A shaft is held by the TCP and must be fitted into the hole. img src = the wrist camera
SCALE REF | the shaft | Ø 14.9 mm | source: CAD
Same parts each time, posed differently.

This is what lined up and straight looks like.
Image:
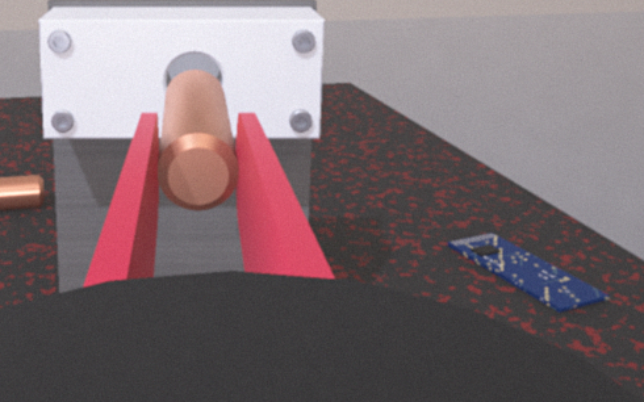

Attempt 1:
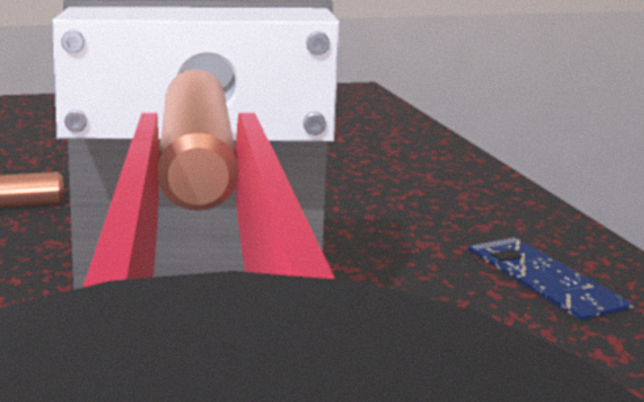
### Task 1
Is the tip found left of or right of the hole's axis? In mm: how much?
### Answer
2.9 mm left

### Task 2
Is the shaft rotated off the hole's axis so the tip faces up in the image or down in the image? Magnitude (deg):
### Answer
0°
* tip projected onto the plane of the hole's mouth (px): [196, 82]

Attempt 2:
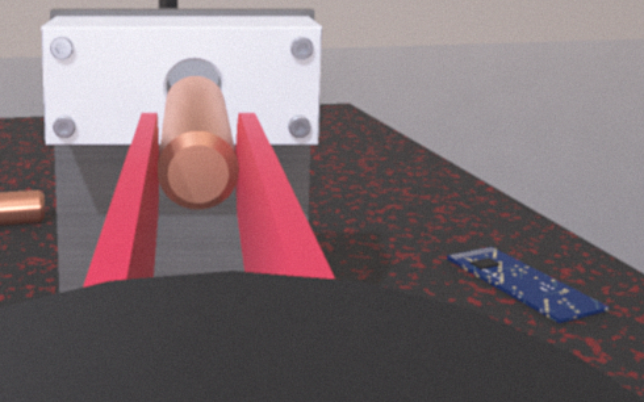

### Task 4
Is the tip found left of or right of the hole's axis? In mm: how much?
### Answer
0.0 mm

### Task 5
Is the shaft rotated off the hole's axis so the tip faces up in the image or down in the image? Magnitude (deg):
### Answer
0°
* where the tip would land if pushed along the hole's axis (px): [194, 88]

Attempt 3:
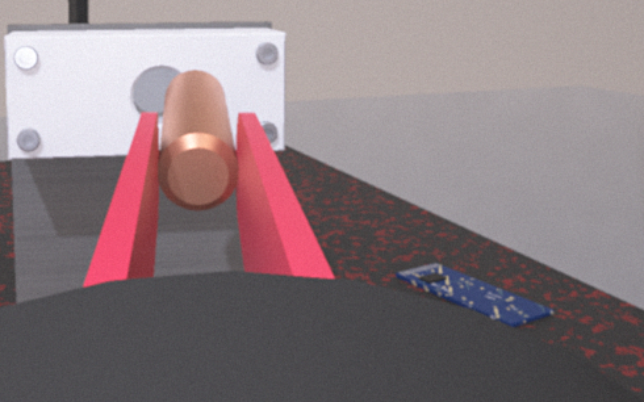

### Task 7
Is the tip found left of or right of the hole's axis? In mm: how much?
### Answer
6.8 mm right

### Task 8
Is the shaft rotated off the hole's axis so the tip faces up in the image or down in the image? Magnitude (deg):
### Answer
7° up
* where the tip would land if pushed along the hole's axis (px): [186, 87]
